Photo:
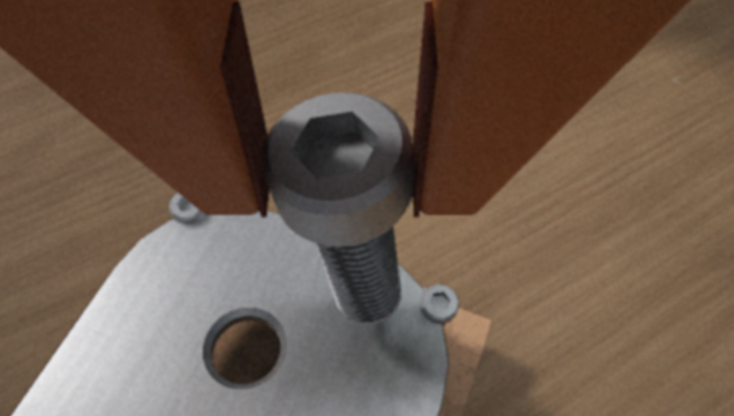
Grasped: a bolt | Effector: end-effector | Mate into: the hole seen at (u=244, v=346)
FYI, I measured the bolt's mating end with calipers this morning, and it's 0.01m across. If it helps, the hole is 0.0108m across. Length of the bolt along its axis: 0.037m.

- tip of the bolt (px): (368, 295)
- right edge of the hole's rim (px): (280, 340)
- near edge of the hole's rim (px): (248, 381)
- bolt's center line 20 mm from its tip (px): (353, 229)
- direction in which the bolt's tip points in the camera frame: [0.09, 0.56, 0.82]
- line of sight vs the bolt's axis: 24°
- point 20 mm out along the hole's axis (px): (223, 295)
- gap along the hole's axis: 7.4 mm
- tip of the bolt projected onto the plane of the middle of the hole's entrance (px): (367, 313)
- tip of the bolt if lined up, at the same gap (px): (237, 330)
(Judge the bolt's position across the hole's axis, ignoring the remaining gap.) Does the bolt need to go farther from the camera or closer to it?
Closer to the camera, by 1.8 mm.
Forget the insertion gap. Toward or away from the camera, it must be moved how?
Toward the camera
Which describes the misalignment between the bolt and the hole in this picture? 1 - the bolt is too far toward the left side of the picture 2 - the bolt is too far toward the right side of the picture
2
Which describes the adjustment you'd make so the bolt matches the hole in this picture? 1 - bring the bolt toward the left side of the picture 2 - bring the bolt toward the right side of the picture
1
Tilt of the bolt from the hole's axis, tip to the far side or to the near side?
near side
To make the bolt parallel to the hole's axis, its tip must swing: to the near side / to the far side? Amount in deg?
2° to the far side
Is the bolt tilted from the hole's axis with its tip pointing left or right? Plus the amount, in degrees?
7° right
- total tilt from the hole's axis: 7°
